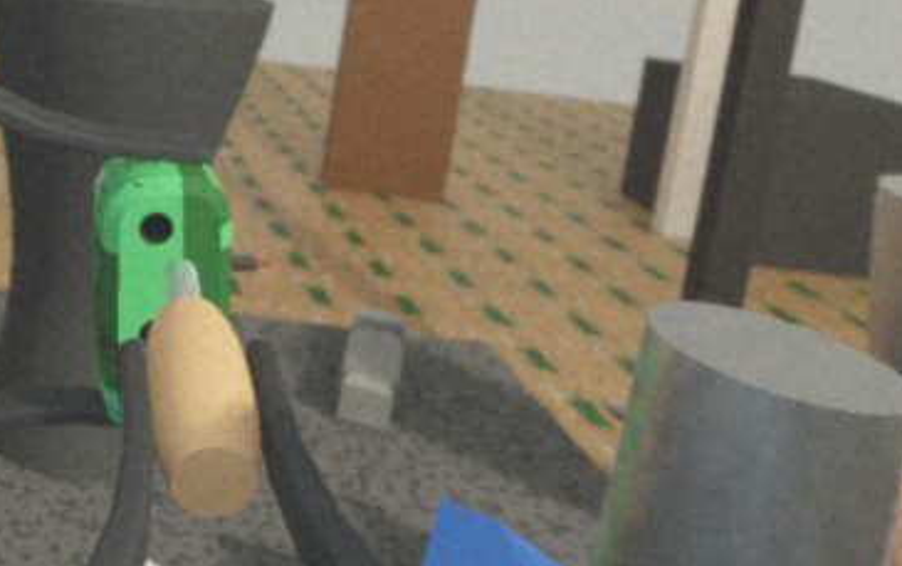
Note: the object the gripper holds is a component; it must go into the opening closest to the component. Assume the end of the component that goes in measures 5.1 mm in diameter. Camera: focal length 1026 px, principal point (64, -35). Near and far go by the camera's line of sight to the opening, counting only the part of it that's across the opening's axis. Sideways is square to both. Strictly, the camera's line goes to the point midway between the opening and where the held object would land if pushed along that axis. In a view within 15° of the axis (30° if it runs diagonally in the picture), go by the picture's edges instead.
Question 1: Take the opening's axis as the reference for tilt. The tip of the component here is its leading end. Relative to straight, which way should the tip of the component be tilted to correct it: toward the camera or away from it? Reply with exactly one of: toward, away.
away
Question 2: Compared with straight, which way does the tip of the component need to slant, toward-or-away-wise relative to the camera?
Away from the camera
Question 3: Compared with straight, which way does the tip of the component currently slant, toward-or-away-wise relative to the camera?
Toward the camera
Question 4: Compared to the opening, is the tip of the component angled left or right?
Right.
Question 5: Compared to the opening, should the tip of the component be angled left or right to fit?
Left.
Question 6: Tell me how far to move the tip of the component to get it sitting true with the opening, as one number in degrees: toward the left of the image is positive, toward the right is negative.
7°
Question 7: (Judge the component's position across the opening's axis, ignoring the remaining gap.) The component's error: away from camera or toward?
Away from the camera.
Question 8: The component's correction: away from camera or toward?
Toward the camera.
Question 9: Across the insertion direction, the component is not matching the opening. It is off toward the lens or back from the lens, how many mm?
Back from the lens, 1.9 mm.
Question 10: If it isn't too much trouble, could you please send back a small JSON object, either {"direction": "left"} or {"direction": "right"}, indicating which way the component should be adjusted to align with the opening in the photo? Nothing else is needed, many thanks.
{"direction": "left"}
